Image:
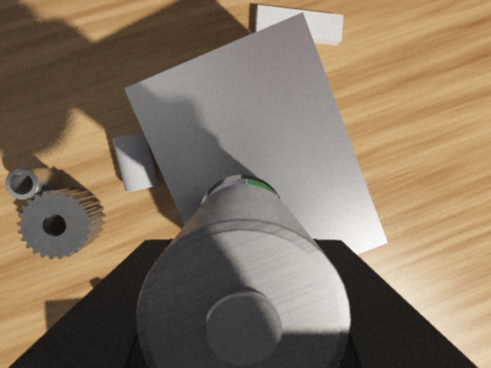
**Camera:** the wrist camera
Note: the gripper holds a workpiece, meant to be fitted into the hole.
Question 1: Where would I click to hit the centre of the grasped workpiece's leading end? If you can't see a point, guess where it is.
(243,222)

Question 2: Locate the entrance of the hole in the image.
(241,217)

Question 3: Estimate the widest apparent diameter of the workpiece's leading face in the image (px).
87 px

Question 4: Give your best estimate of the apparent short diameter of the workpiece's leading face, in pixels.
84 px

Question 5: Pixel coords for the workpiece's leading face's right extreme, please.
(286,222)

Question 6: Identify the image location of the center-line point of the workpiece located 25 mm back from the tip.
(243,244)

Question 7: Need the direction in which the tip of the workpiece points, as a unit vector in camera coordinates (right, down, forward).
[0.00, -0.10, 0.99]

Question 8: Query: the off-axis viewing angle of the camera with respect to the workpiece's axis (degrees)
15 deg

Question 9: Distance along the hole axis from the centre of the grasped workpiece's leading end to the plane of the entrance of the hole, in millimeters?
Hard to tell from nearly end-on: about 4 to 16 mm. A look from the side would help.

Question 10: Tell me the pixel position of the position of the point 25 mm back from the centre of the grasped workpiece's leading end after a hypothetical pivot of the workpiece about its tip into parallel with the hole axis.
(243,245)

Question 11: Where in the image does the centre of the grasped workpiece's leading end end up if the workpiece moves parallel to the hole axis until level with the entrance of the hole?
(243,217)

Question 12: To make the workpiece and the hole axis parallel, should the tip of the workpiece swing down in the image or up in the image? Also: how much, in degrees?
0 deg

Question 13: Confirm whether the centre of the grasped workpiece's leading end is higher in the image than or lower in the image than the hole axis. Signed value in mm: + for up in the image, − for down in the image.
0

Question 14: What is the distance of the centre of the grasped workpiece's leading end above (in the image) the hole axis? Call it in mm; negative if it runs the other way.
0

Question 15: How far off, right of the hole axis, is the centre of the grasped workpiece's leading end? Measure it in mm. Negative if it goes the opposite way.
+1

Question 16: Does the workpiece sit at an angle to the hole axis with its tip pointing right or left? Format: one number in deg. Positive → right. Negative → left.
0
